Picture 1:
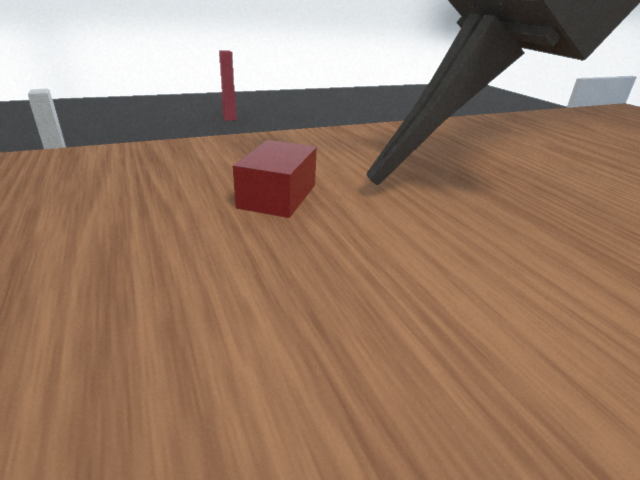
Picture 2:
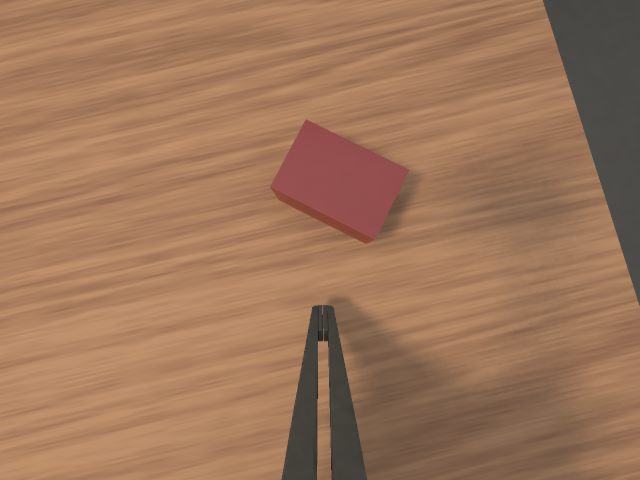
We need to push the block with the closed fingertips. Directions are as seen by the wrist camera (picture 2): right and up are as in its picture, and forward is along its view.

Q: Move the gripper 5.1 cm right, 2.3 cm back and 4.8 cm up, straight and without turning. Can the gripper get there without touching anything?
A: Yes

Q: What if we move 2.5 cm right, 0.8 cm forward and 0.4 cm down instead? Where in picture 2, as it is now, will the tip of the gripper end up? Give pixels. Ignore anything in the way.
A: (367, 313)

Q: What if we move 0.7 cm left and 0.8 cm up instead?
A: (310, 295)

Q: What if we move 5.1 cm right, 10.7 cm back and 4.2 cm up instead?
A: (635, 211)

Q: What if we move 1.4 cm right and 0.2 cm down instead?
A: (349, 314)

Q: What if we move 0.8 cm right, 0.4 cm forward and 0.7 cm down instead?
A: (337, 320)
